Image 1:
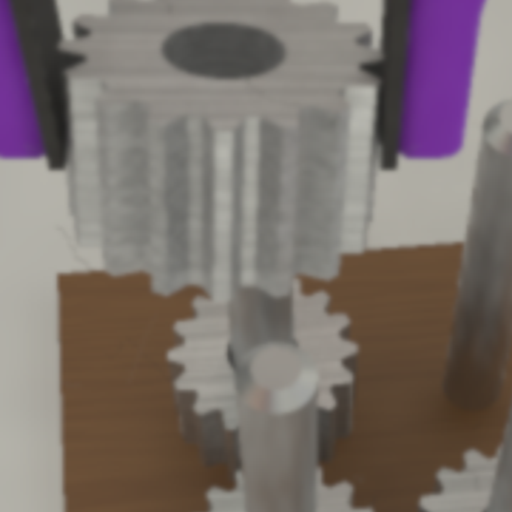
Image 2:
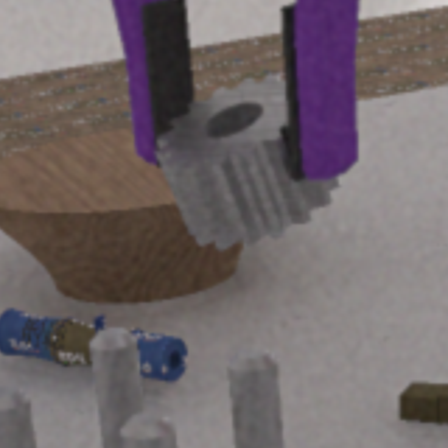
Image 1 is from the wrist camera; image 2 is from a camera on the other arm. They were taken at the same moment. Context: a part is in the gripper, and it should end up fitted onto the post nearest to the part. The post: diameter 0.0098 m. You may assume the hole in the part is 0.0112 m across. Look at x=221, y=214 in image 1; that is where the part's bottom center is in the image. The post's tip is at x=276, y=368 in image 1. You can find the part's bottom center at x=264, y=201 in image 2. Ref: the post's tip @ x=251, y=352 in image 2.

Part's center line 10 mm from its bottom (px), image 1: x=222, y=120
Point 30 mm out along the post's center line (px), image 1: x=270, y=202
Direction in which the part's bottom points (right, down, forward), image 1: [-0.05, 0.72, 0.69]
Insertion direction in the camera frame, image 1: [0.00, 0.44, 0.90]
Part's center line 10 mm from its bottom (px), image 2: x=245, y=154
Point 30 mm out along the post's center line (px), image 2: x=239, y=198
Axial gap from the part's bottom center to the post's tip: 0.0296 m
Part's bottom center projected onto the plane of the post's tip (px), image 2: x=275, y=354
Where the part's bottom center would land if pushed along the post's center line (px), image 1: x=234, y=377
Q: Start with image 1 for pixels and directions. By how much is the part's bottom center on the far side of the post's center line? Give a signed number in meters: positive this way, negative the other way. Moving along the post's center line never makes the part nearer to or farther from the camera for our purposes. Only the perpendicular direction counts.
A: -0.0008
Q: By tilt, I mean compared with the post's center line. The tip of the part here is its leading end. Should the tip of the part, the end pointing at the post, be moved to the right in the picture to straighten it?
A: Yes
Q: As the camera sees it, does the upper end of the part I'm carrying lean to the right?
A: Yes
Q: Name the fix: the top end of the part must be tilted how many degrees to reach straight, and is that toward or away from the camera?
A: 20.2 degrees toward the camera
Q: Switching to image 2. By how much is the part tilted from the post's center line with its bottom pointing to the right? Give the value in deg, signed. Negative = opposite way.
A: 15.1
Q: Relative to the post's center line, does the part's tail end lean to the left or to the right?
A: Left
